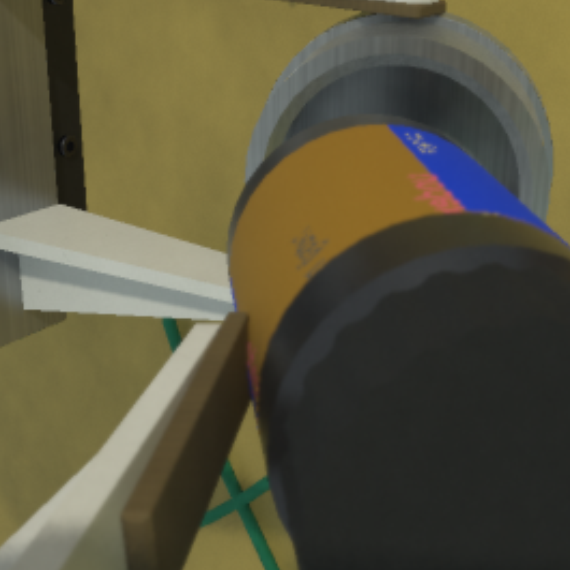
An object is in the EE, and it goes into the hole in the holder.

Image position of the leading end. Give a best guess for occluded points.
(364,246)
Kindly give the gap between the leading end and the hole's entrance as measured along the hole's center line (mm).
26.3 mm
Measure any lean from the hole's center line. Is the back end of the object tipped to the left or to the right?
right
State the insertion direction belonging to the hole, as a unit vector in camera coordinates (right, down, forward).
[0.05, -0.38, 0.92]
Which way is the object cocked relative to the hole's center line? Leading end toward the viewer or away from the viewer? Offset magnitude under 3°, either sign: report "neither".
Away
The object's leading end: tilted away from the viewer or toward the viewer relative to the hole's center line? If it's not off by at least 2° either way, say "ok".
Away
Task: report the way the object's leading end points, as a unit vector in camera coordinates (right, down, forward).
[-0.24, -0.37, 0.90]
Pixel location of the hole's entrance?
(396,191)
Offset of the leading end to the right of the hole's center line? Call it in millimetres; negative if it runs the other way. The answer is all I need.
-2.1
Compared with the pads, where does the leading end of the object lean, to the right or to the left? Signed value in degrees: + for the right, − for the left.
-15
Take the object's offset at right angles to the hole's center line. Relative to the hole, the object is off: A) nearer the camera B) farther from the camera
B
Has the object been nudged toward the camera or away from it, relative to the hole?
Away from it
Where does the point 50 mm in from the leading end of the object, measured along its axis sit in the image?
(456,409)
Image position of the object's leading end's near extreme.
(397,129)
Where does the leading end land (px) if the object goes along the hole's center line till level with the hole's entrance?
(382,193)
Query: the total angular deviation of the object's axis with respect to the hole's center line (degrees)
16°
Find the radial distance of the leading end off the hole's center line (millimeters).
2.3 mm
